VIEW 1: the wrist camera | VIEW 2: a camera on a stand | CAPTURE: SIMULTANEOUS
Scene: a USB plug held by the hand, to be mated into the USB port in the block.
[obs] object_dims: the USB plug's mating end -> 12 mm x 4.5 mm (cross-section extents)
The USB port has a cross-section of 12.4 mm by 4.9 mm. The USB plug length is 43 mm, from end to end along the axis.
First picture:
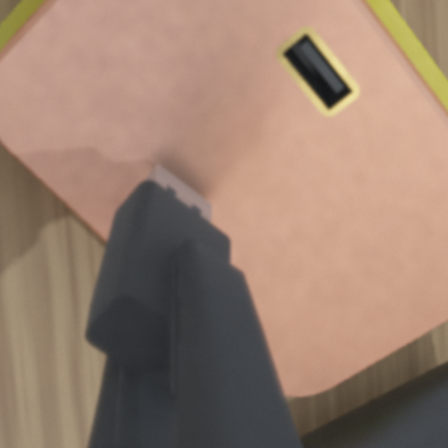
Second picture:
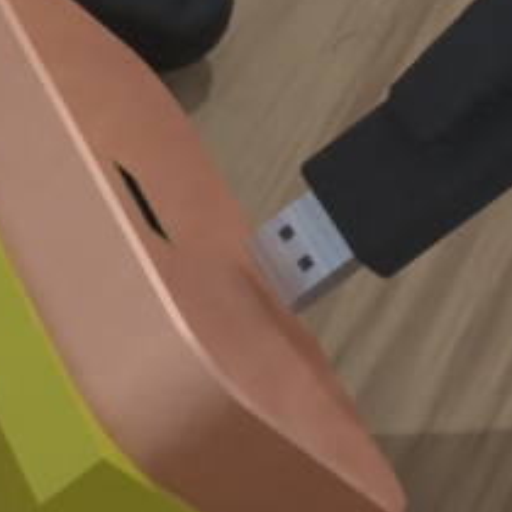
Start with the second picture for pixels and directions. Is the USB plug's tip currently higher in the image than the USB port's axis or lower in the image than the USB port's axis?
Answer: lower
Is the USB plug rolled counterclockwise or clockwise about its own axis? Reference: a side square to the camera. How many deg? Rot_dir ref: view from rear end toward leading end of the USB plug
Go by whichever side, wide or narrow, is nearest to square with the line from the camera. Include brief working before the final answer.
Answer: Across its leading end, its midline runs from [247, 244] to [290, 312]
Square to the camera, that would run from [241, 242] to [296, 313]
So it's rolled about 27° clockwise
=> 27° clockwise
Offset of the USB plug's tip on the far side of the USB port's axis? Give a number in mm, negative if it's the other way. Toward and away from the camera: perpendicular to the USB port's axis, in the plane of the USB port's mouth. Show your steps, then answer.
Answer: The second picture: leading end at [269, 278], USB port at [141, 202]
The first picture: leading end at [177, 193], USB port at [318, 72]
Let g be the gap along the axis, d the offset away from the second picture's camera, and s the offset downward in the second picture
s ≈ 18.0 mm
In the second picture it looks 7.1 mm out along the axis: 0.98 g + 0.2 d = 7.1
In the first picture it looks 11.9 mm out along the axis: 0.33 g + 0.82 d - 0.47 s = 11.9
Solving: g = 2.4 mm, d = 23.9 mm
=> +23.9
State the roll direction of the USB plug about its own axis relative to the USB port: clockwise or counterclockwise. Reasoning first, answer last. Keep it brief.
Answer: Across its leading end, its midline runs from [247, 244] to [290, 312]
Matched to the USB port, that would run from [251, 246] to [287, 310]
So it's rolled about 9° counterclockwise
=> counterclockwise
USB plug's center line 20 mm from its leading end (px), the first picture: [169, 254]
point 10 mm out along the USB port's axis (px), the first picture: [323, 95]
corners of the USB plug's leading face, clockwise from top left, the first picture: [158, 163], [213, 204], [196, 222], [142, 182]
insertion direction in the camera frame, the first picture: [0.08, -0.59, 0.81]
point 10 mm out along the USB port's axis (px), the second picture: [203, 154]
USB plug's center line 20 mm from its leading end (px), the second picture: [389, 187]
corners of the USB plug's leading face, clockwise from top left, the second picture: [240, 240], [254, 249], [297, 316], [283, 308]
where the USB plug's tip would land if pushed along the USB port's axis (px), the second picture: [253, 289]
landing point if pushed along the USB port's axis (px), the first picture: [178, 186]
